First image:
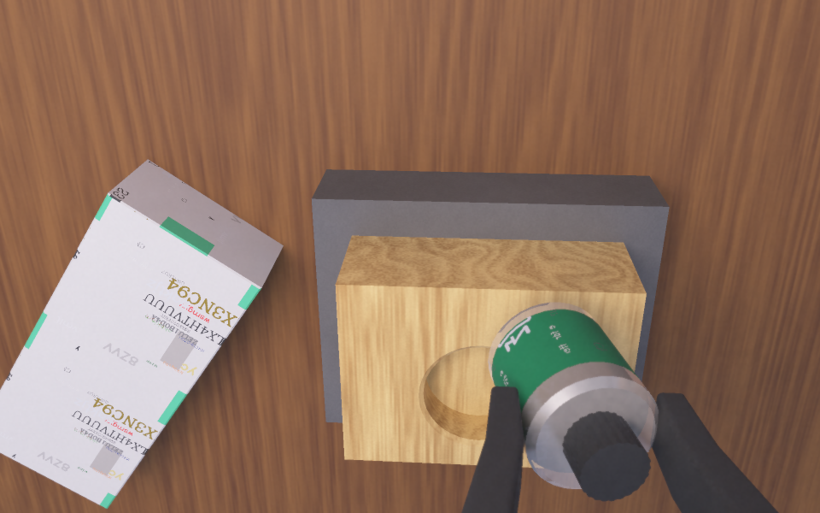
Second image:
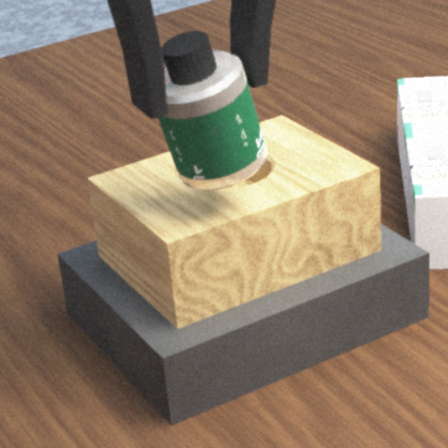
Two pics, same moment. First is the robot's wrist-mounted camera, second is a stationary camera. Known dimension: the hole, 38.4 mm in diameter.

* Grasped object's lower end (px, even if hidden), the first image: (543, 350)
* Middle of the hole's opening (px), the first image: (479, 398)
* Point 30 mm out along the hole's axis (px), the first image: (481, 458)
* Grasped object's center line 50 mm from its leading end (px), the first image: (609, 463)
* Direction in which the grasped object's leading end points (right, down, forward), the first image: [-0.16, -0.42, 0.89]
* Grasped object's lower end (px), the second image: (223, 165)
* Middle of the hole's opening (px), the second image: (225, 167)
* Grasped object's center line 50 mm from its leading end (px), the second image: (186, 51)
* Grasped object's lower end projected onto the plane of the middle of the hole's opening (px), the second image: (227, 206)
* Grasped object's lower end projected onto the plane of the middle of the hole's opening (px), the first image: (538, 320)

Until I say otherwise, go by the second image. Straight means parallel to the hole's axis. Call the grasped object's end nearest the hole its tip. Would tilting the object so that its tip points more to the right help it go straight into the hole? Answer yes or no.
no

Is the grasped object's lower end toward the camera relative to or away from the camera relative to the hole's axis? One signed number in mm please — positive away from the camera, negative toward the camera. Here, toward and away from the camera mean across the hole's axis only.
-36

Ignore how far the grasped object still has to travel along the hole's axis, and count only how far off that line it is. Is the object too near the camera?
Yes

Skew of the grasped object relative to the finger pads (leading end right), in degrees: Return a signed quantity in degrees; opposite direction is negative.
12.8

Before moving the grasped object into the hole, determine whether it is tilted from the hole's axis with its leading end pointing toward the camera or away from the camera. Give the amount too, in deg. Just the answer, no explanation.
Away, 6.7°
